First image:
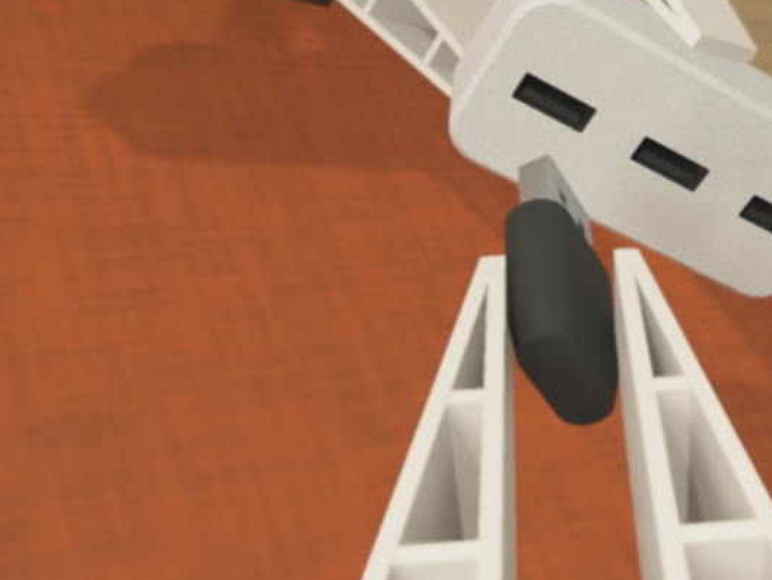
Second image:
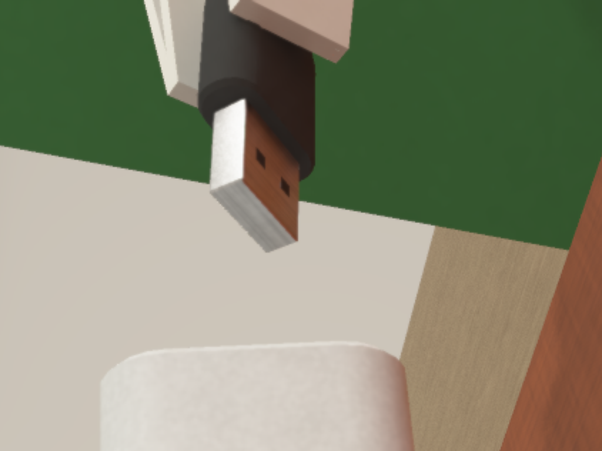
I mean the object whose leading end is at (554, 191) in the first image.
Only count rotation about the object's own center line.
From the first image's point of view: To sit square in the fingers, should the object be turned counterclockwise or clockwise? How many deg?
clockwise, 25 degrees
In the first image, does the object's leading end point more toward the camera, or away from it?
away
